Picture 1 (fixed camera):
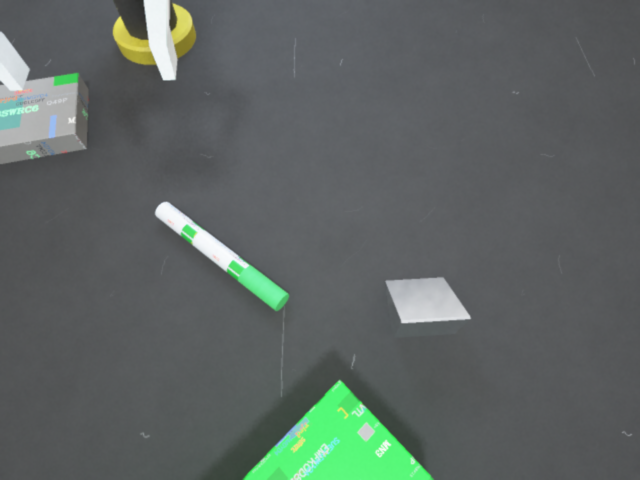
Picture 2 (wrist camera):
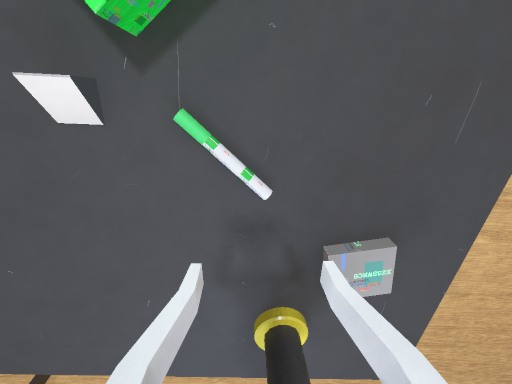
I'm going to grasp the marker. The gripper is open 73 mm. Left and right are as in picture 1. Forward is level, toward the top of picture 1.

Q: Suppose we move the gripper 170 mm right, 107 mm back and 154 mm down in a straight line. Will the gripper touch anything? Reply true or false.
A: true
